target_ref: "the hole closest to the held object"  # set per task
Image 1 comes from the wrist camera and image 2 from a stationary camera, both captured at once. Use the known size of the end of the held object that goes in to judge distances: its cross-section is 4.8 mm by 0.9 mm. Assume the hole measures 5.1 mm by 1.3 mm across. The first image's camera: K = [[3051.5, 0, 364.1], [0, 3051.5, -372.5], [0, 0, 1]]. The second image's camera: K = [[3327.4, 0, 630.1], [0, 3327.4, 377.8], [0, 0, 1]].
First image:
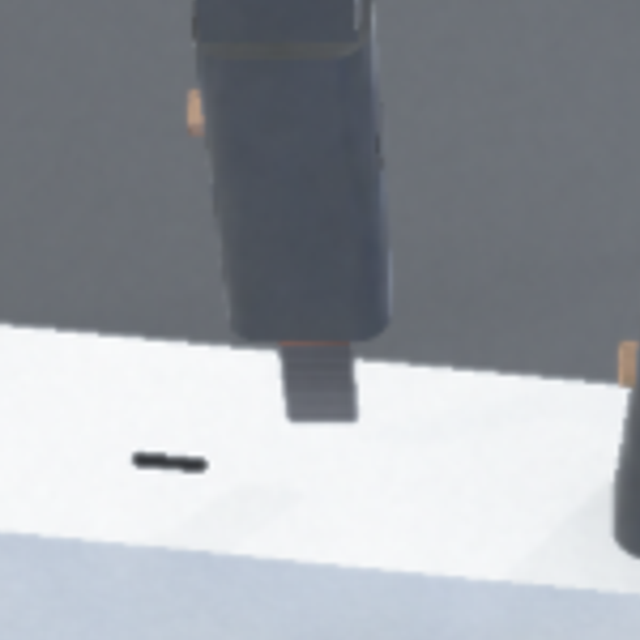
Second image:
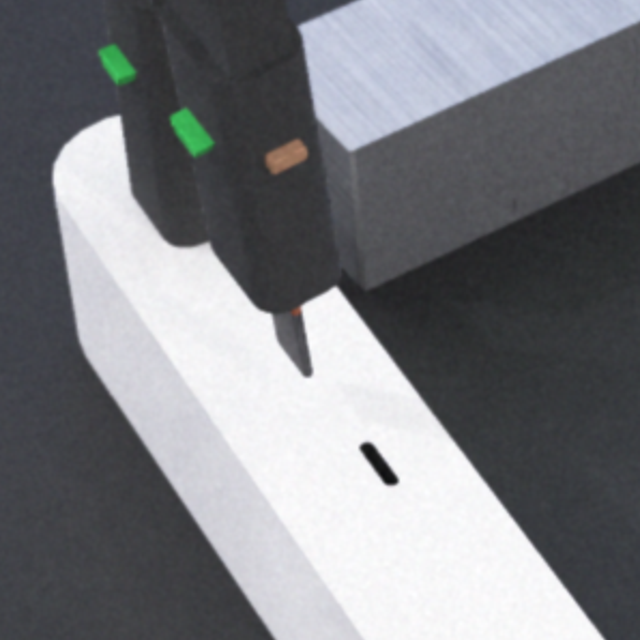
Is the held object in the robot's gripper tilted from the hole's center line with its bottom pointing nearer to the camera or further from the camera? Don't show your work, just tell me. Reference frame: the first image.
Nearer
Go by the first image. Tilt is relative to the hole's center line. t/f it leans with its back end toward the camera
false
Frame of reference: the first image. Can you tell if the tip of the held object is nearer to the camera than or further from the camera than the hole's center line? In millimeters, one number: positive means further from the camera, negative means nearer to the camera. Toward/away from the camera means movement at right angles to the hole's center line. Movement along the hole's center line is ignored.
1
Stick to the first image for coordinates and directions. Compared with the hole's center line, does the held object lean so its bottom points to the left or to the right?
Right
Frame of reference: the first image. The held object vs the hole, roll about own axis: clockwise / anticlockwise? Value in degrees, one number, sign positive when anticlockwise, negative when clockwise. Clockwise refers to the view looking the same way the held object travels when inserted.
3
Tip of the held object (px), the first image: [322, 418]
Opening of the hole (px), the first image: [169, 462]
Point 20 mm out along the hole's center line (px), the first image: [164, 284]
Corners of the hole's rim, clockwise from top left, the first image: [131, 449], [210, 457], [207, 475], [128, 467]
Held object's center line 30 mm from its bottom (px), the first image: [290, 89]
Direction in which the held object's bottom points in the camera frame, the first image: [0.05, 0.78, 0.62]
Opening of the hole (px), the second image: [378, 464]
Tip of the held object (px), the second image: [295, 357]
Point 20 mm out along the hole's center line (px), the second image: [363, 268]
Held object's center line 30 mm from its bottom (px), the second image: [243, 88]
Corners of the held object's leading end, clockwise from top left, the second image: [274, 340], [285, 335], [316, 375], [305, 380]
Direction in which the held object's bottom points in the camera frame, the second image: [0.04, 0.60, 0.80]
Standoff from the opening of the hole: 4 mm
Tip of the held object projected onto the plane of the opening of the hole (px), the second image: [299, 393]
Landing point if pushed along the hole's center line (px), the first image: [321, 451]
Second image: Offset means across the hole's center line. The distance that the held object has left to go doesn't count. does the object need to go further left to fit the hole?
no
